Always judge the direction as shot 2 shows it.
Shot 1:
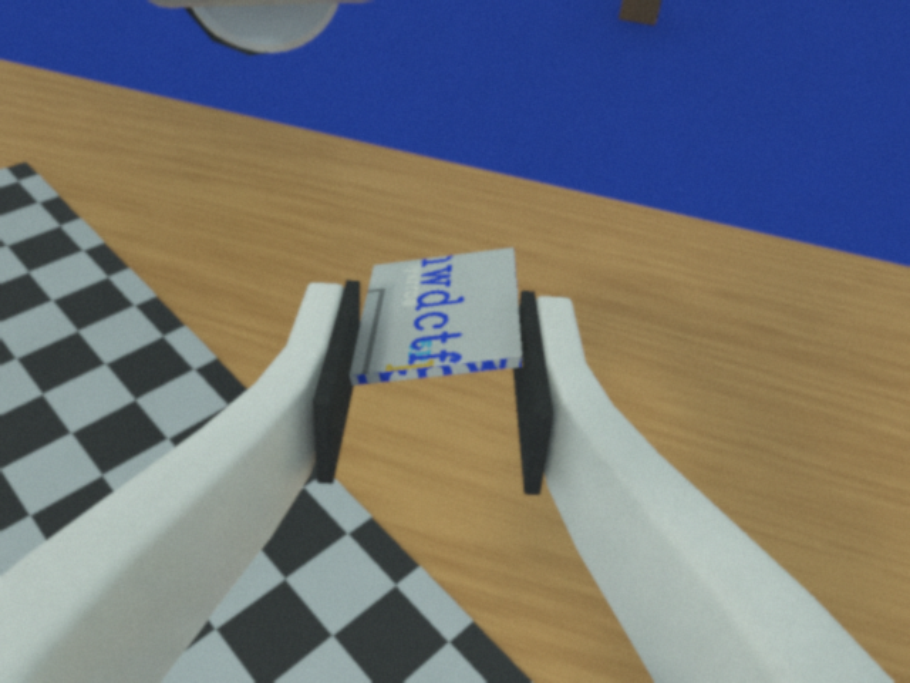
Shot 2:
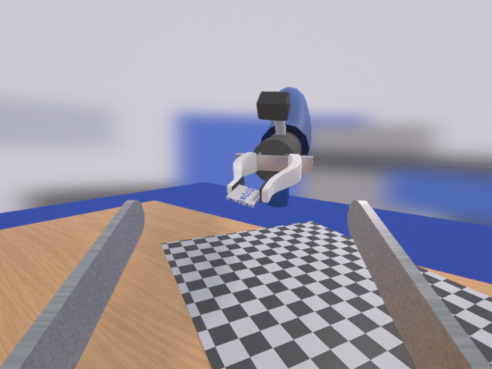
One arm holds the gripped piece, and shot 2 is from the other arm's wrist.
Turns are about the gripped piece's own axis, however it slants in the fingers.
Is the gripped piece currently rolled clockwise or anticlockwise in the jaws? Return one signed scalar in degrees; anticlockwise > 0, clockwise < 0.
-12
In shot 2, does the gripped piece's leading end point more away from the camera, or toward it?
toward
